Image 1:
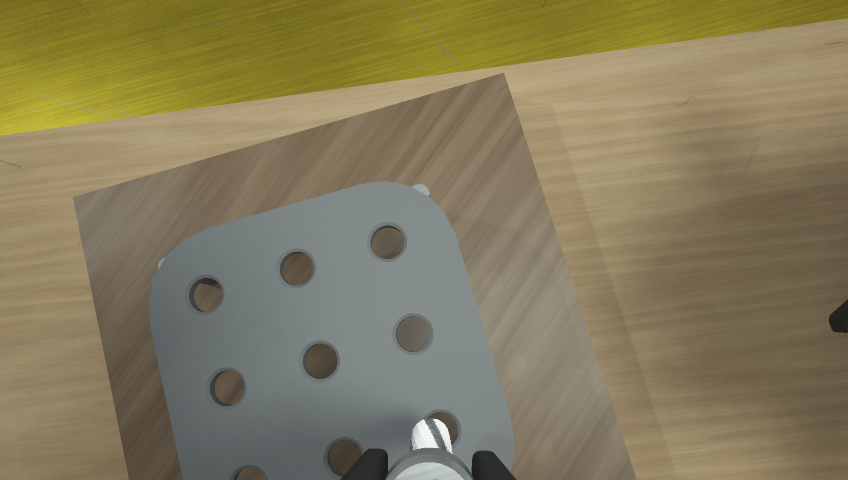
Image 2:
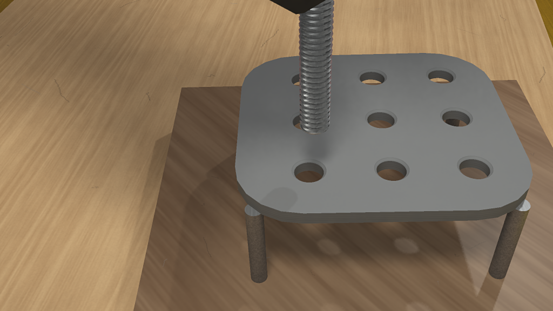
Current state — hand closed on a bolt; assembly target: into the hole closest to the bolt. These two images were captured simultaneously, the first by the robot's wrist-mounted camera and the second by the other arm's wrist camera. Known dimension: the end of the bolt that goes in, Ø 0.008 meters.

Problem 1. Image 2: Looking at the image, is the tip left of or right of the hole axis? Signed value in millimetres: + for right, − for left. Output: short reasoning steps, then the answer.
Tip at (314,125), hole at (308,170)
Gap along the axis ≈ 14.4 mm
Pushed straight in, it lands at (313,166)
Its miss has a component of 5.0 px right
Scale that way ≈ 3.62 px/mm
Offset = 5.0 / 3.62 = 1.4 mm
So: +1.4
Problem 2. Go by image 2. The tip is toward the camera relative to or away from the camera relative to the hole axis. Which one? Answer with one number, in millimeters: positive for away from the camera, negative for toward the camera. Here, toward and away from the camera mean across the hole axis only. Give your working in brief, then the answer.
Tip at (314,125), hole at (308,170)
Gap along the axis ≈ 14.4 mm
Pushed straight in, it lands at (313,166)
Its miss has a component of 3.9 px away from the camera
Scale that way ≈ 2.42 px/mm
Offset = 3.9 / 2.42 = 1.6 mm
So: +1.6
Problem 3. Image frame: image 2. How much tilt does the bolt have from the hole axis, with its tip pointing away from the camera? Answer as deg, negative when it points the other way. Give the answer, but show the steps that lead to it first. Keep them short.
If it were straight, the bolt would be seen about 52° from end-on
It's seen about 50° from end-on
Its tail end leans 52 - 50 = 2° toward the camera, so its tip points away from the camera
So: +2
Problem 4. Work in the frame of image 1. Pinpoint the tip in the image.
(430,437)
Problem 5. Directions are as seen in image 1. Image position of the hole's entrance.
(440,431)
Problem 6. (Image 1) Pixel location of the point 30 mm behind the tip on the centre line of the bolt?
(429,469)
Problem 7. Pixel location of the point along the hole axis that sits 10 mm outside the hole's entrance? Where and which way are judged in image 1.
(439,438)
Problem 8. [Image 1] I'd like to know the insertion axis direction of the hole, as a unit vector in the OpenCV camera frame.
[0.04, 0.15, 0.99]
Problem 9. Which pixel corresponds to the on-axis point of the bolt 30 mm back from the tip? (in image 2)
(316,23)
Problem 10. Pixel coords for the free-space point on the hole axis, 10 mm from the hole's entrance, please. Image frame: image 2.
(309,142)
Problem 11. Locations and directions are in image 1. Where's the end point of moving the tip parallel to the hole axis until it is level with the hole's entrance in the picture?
(432,426)
